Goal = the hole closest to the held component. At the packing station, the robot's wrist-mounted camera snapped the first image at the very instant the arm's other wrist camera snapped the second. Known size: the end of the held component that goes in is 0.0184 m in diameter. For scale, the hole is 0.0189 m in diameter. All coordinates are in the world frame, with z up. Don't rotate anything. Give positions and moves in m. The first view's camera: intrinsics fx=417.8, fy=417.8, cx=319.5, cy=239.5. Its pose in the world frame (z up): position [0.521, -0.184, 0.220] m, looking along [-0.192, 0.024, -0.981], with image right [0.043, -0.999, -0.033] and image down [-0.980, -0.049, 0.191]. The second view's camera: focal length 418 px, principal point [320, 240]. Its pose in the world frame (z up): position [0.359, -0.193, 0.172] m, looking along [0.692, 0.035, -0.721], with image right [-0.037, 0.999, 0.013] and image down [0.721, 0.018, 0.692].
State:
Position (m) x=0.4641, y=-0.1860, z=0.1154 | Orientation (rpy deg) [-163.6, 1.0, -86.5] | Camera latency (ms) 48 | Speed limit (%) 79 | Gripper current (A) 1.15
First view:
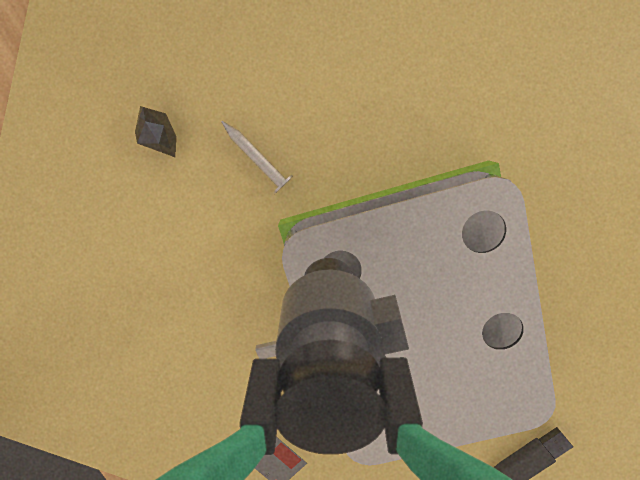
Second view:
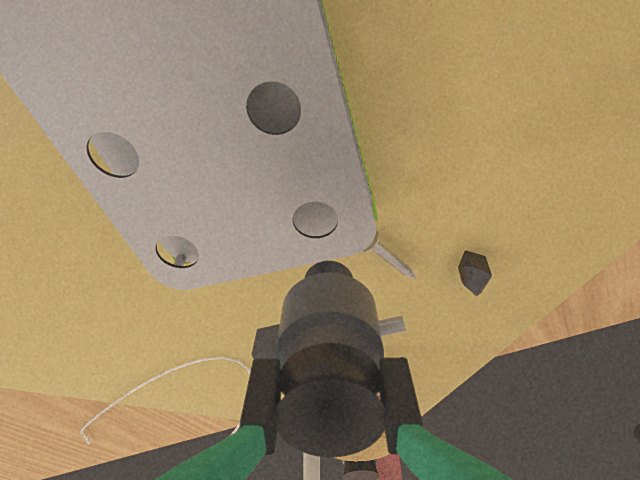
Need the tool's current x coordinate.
0.4641 m

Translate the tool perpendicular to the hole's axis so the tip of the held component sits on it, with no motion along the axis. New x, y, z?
x=0.4569, y=-0.1918, z=0.1146

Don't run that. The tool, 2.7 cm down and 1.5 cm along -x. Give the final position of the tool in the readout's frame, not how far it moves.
x=0.4491, y=-0.1860, z=0.0884
